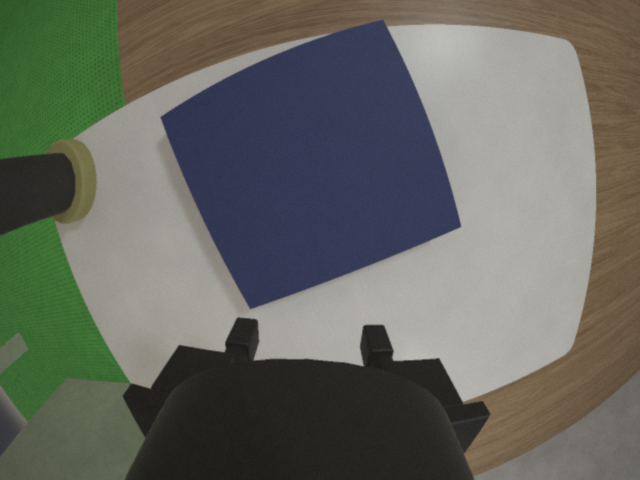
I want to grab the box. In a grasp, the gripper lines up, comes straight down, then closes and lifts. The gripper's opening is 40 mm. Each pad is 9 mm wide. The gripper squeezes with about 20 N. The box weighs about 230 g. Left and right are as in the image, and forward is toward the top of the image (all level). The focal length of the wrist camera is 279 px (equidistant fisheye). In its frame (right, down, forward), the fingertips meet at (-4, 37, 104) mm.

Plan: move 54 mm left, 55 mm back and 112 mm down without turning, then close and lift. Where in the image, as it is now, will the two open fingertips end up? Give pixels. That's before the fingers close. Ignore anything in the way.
(229, 306) and (275, 310)

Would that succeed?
No
